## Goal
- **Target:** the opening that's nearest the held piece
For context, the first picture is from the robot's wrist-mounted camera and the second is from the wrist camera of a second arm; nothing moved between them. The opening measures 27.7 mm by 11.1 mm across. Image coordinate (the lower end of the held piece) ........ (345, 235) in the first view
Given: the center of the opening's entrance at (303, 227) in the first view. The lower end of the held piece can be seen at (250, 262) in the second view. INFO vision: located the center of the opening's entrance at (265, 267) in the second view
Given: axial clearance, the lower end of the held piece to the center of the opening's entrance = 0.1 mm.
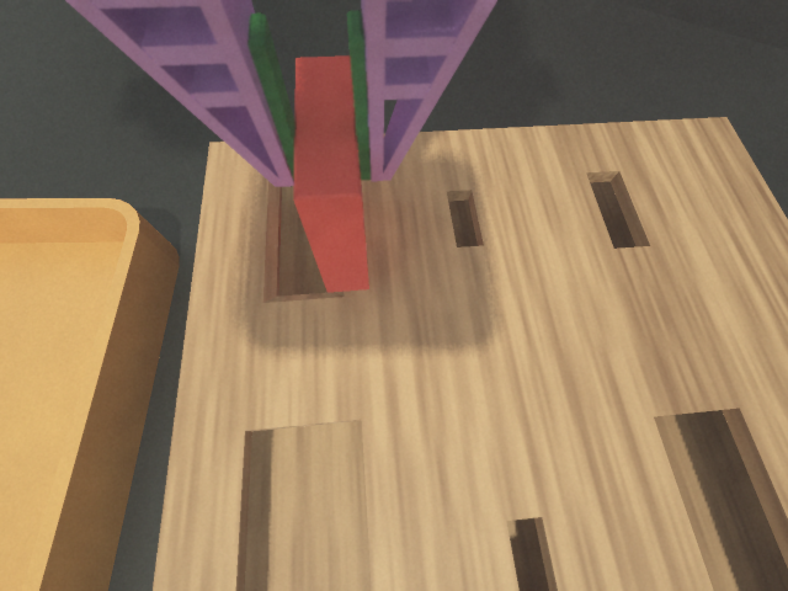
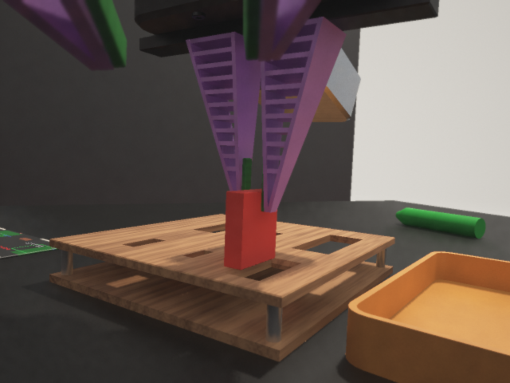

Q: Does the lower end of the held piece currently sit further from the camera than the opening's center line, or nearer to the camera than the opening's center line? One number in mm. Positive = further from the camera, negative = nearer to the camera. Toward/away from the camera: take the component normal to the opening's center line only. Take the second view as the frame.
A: +7
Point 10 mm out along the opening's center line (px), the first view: (292, 196)
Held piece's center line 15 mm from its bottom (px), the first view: (337, 186)
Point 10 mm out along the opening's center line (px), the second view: (266, 241)
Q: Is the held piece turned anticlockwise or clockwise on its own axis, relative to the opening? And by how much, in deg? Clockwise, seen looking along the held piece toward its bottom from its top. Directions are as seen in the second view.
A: 0 degrees
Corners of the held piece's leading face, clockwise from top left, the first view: (324, 187), (361, 185), (369, 290), (327, 293)
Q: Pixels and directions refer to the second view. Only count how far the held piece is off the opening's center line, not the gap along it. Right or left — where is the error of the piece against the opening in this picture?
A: Left
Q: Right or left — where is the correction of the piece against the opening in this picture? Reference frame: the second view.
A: Right
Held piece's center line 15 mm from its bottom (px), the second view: (252, 224)
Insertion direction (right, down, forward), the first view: [-0.03, 0.38, 0.92]
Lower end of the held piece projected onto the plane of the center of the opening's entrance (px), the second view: (250, 262)
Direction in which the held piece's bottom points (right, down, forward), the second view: [-0.04, 1.00, 0.08]
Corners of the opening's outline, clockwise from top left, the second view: (231, 272), (271, 258), (295, 263), (257, 278)
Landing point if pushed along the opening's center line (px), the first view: (345, 236)
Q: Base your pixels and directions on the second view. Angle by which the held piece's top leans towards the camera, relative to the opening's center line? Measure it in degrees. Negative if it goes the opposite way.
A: 0
